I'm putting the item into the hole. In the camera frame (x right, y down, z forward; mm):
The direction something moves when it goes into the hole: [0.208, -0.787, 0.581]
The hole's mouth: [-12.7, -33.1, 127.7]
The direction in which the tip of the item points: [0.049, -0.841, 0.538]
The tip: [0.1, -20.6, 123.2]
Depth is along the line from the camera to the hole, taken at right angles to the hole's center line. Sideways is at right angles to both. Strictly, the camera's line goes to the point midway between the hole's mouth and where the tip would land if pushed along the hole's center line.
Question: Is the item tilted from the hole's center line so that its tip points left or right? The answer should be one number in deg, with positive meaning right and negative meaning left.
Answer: -10
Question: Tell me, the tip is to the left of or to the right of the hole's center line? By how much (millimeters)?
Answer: right, 16 mm
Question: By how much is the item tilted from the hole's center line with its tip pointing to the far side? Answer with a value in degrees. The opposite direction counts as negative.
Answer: -1
